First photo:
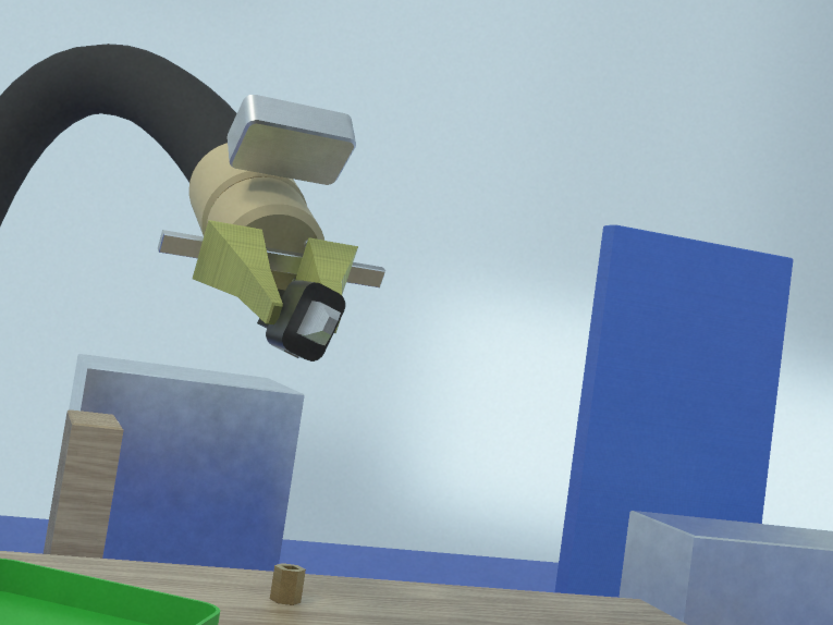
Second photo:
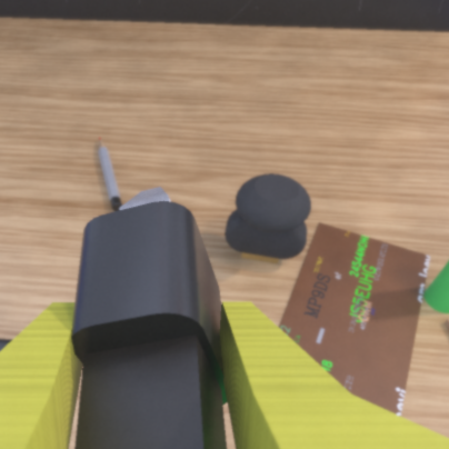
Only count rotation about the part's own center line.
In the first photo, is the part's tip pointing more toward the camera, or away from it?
Toward
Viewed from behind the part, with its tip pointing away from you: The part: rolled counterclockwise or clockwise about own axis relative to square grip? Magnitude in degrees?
18° counterclockwise
